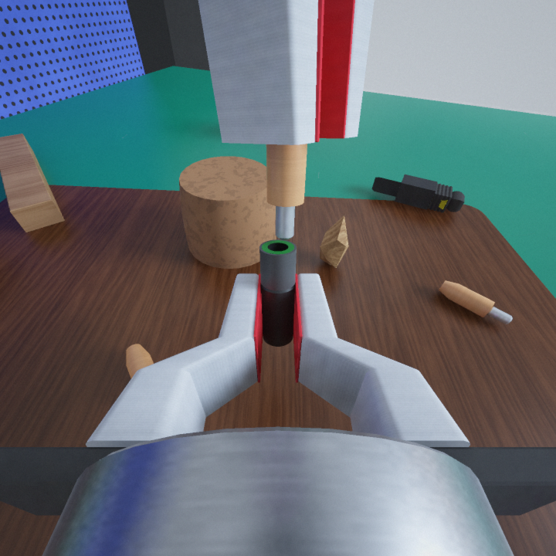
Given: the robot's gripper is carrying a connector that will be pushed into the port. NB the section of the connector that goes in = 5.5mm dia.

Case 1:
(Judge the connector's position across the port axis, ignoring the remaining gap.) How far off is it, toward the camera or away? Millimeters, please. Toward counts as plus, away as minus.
-3 mm
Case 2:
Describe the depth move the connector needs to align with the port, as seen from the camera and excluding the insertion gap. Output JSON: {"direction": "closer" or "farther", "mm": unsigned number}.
{"direction": "closer", "mm": 3}
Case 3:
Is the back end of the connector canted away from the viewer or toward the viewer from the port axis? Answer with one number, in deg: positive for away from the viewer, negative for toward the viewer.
-1
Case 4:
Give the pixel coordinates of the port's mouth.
(277, 247)
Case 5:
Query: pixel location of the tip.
(284, 237)
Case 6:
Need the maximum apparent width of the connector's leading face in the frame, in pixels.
13
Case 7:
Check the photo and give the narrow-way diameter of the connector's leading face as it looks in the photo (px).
5
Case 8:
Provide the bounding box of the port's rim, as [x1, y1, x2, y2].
[267, 242, 288, 251]
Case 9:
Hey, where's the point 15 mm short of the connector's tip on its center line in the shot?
(285, 186)
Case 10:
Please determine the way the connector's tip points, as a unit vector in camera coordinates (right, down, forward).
[-0.01, 0.85, 0.53]
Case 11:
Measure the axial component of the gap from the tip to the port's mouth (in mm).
2
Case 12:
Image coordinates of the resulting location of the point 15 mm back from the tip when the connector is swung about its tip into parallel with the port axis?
(285, 186)
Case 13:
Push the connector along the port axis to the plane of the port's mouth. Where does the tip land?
(284, 243)
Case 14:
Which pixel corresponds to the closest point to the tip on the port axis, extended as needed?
(277, 240)
